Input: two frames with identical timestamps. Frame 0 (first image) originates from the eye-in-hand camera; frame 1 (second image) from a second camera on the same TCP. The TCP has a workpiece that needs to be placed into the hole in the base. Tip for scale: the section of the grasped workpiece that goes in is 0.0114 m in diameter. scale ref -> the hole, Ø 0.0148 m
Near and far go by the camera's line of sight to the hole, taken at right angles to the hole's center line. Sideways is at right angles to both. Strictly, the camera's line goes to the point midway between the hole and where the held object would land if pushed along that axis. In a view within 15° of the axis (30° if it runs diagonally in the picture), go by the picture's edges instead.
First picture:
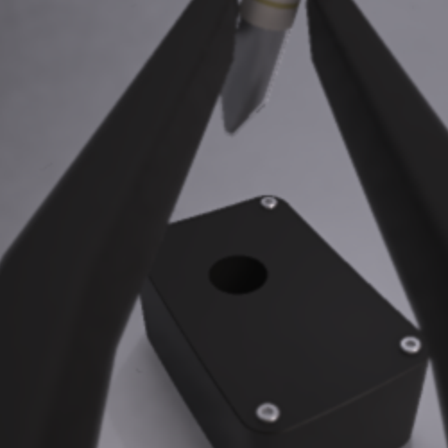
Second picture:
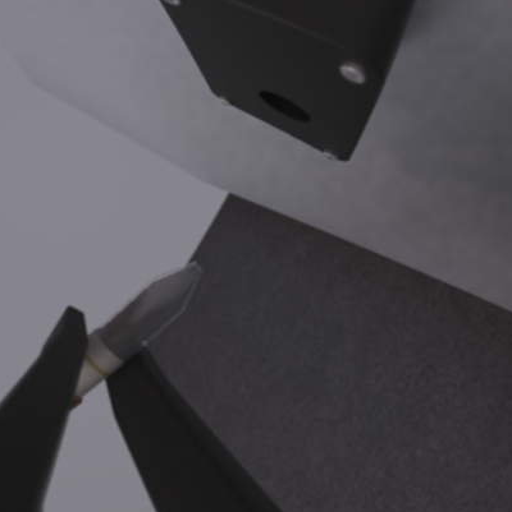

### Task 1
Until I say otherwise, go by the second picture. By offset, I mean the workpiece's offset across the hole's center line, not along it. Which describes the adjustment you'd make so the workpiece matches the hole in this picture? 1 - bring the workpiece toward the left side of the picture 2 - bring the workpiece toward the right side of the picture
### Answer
1

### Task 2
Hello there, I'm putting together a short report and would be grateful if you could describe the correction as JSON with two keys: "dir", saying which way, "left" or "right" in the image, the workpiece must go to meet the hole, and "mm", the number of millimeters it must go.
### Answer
{"dir": "left", "mm": 0.6}

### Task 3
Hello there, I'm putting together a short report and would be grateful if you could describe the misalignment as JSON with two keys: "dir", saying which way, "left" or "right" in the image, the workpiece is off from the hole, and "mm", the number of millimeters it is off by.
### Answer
{"dir": "right", "mm": 0.6}

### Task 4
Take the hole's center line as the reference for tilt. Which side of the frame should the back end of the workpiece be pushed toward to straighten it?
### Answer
Right

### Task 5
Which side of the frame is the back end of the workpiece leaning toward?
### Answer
Left
